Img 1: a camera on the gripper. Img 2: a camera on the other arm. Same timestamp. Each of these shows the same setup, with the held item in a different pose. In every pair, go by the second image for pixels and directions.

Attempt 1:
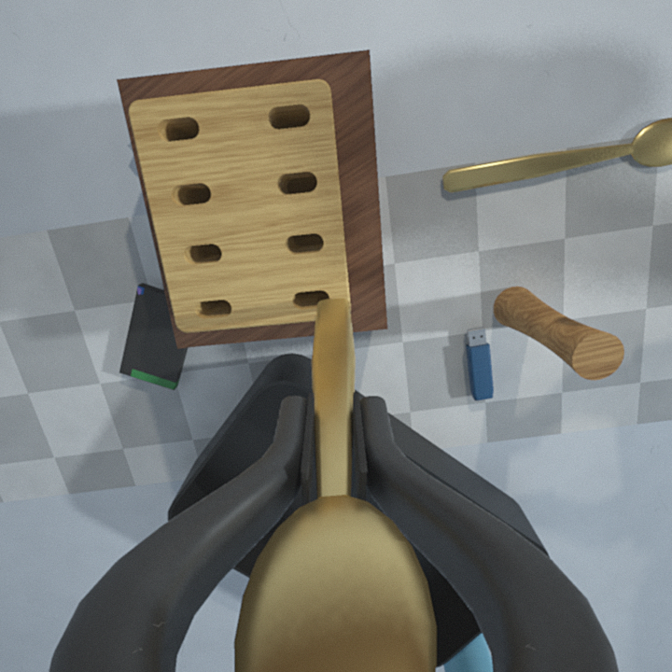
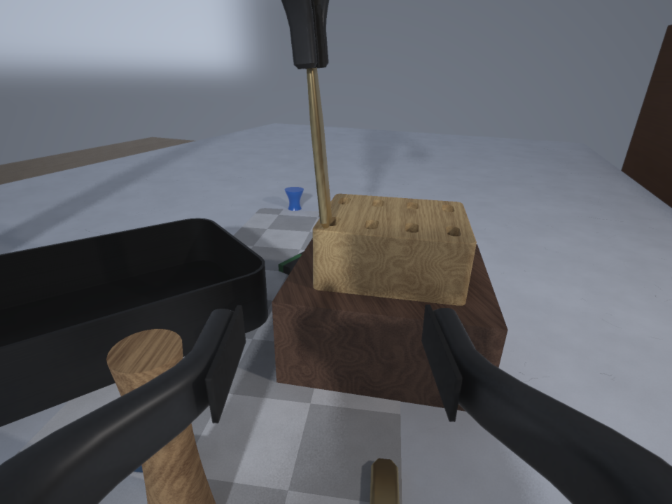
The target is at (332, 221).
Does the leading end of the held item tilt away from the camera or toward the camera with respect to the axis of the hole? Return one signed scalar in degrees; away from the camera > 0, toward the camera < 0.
-1
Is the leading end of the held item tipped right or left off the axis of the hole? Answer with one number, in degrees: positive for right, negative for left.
6
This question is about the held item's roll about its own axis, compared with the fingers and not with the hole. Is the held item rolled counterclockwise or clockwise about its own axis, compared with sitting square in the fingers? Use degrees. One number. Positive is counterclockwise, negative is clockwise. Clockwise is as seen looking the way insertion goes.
6
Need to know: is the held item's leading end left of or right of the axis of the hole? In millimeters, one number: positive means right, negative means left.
-3.8
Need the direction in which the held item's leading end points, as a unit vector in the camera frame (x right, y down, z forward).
[0.08, 0.91, 0.41]

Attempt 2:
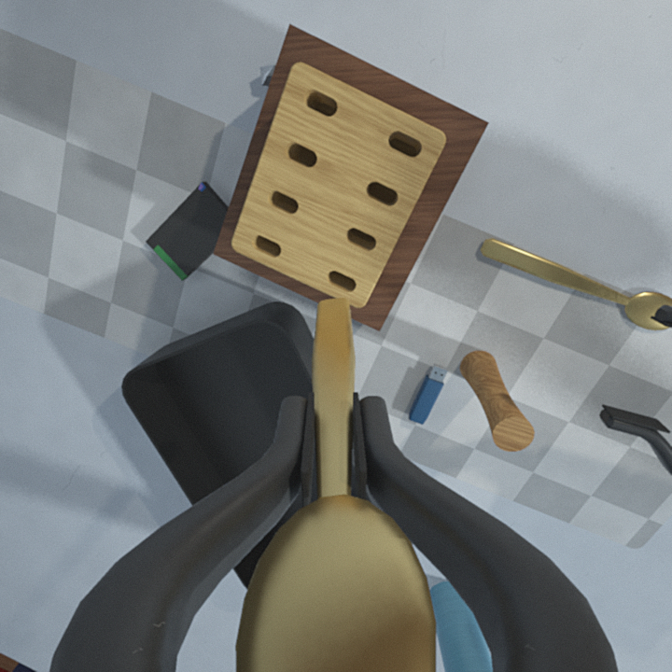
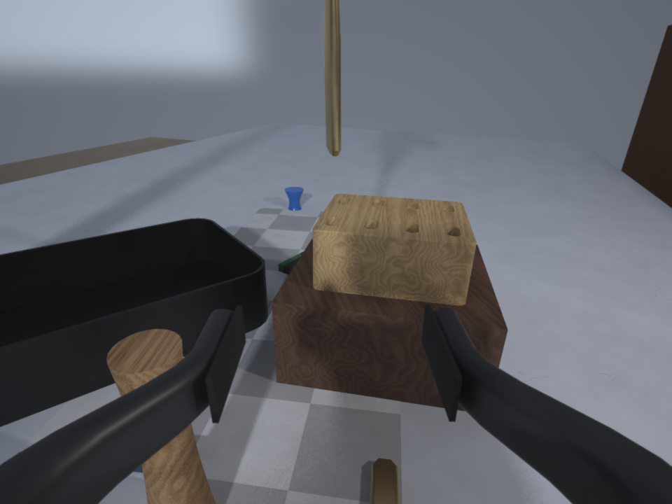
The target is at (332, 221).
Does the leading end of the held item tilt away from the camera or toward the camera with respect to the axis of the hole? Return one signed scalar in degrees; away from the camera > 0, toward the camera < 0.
7
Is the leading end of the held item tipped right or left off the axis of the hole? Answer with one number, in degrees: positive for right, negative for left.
2
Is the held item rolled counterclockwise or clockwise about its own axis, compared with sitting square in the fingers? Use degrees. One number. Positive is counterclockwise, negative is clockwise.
9
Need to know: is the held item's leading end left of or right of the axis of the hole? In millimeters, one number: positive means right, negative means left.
-0.1
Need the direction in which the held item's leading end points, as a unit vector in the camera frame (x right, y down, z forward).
[0.01, 0.85, 0.53]

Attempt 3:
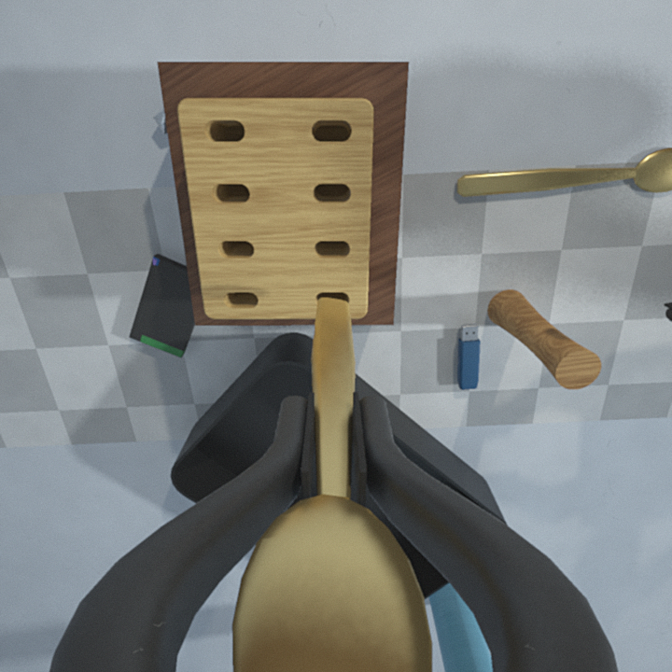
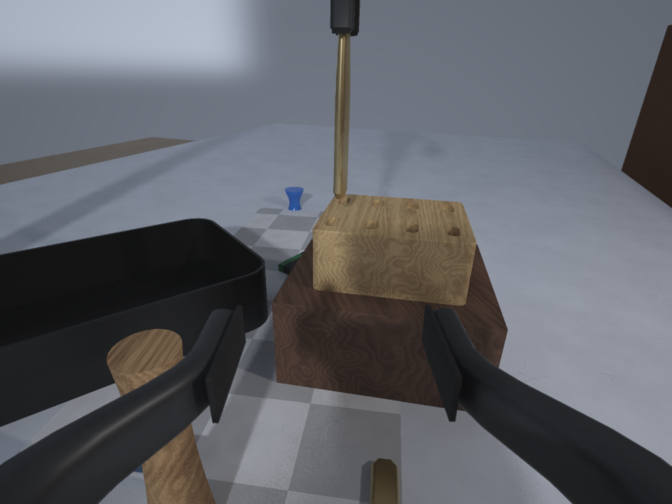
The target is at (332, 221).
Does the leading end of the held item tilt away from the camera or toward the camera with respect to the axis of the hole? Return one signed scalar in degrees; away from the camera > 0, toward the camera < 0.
0
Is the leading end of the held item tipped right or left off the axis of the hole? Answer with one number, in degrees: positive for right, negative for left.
0
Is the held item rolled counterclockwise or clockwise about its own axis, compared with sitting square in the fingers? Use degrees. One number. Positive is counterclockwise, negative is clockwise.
-10
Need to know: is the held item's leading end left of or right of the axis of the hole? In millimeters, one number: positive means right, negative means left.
4.2
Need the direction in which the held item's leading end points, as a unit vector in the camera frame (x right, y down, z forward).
[-0.02, 0.91, 0.42]

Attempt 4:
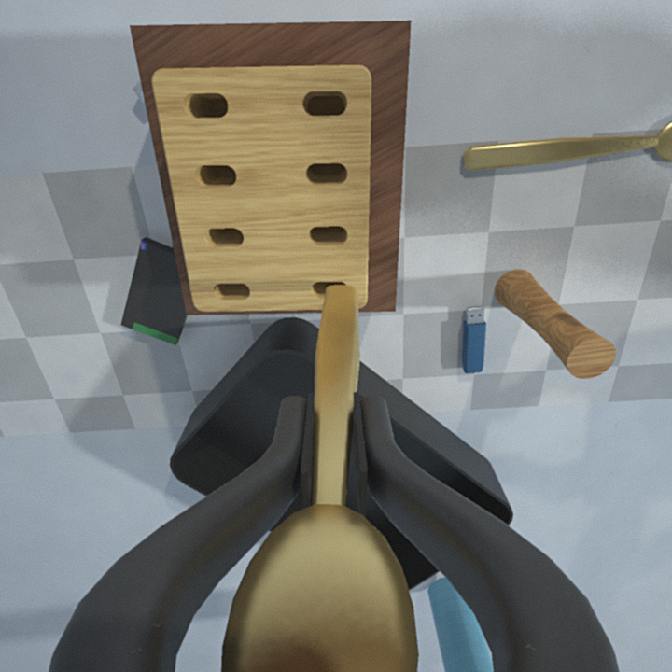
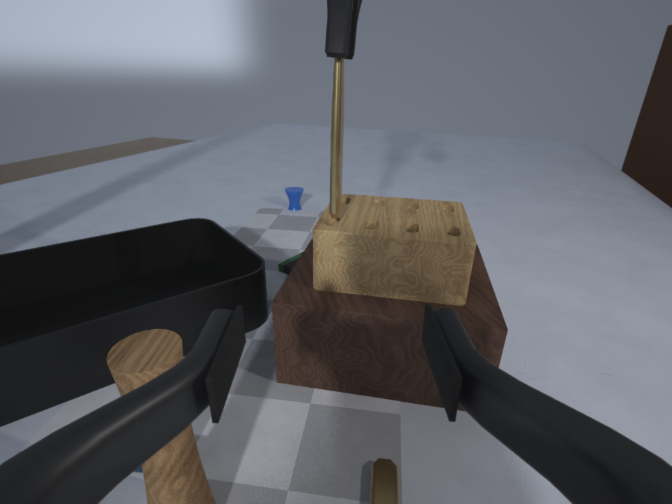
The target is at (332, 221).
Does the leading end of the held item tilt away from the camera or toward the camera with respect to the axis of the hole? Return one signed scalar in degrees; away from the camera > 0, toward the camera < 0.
-2
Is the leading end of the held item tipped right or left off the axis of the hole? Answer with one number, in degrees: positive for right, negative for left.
0
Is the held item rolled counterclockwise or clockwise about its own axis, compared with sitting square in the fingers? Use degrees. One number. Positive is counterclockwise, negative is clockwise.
0
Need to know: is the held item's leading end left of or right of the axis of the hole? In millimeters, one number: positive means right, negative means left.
1.4
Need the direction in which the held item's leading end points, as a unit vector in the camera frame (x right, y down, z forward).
[-0.02, 0.92, 0.38]

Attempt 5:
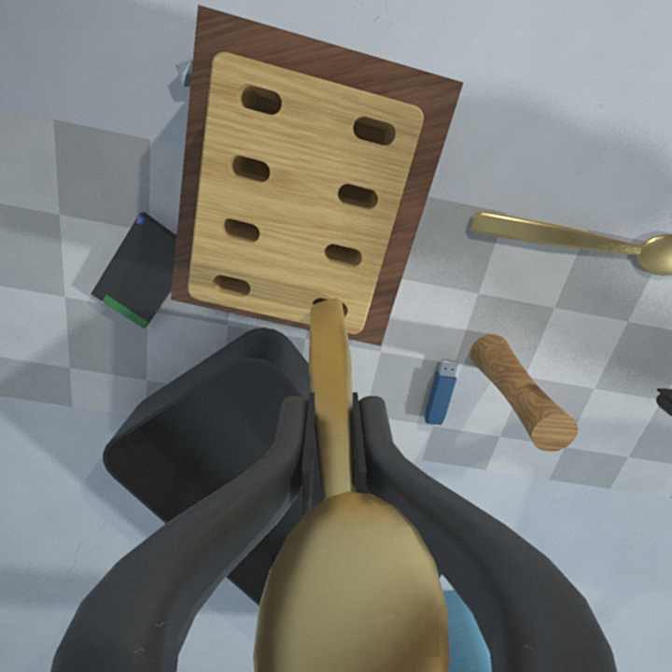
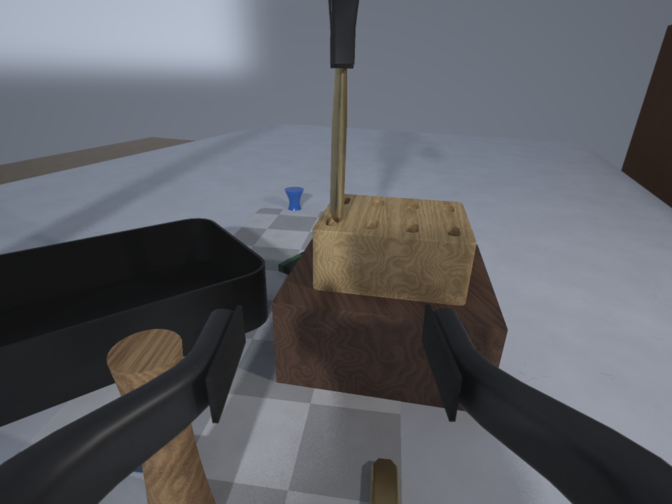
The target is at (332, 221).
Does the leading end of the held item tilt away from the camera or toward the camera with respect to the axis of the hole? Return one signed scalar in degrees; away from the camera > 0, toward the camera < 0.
2
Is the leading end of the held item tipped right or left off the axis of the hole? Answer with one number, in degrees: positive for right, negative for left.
-1
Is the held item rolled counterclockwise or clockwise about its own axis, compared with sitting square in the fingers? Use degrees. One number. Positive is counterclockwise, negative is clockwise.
18
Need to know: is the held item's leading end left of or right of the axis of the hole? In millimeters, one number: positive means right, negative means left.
2.1
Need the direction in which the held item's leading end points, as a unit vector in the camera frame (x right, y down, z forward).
[-0.03, 0.89, 0.45]
